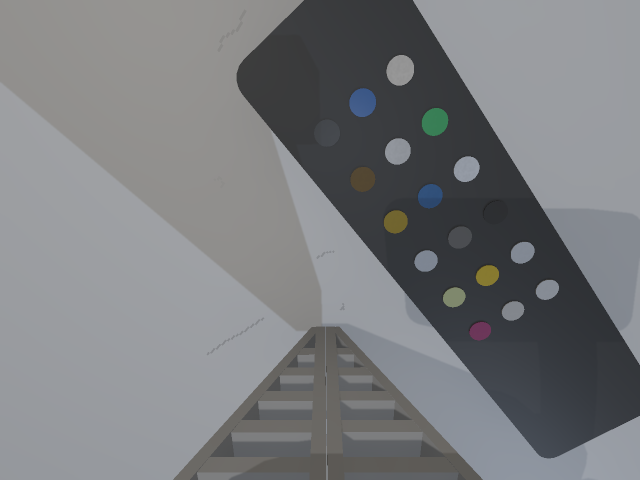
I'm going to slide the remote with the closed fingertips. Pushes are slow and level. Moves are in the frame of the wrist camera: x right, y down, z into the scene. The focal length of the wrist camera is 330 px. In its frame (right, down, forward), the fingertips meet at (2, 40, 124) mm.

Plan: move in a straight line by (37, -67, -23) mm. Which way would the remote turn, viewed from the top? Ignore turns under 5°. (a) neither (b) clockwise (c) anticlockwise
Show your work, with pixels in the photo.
The push goes from (325, 346) to (447, 150).
In the photo, it goes mostly up.
The center of mass is at (467, 255).
The push's line passes left of the center of mass.
Pushing up, left of the center of mass, turns it clockwise.
Answer: b

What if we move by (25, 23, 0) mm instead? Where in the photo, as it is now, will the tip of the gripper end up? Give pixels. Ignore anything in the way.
(392, 408)

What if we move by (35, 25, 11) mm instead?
(411, 400)
